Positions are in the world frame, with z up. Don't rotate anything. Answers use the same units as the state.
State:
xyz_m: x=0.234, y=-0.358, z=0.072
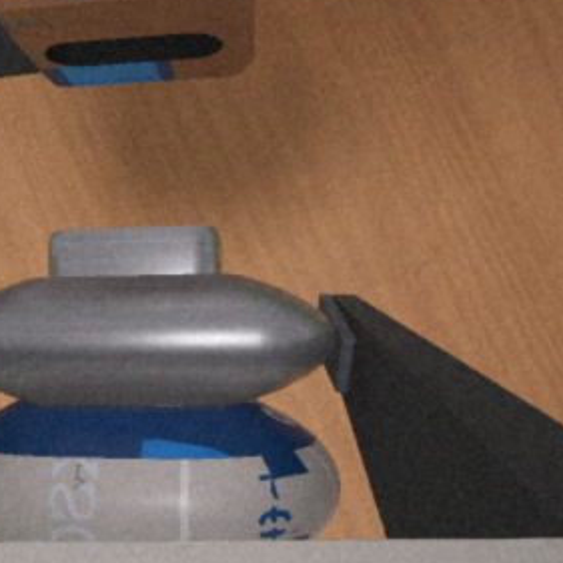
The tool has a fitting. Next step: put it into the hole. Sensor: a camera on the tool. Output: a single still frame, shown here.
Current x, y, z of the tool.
x=0.234, y=-0.358, z=0.072

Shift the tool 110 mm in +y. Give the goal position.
x=0.234, y=-0.248, z=0.072
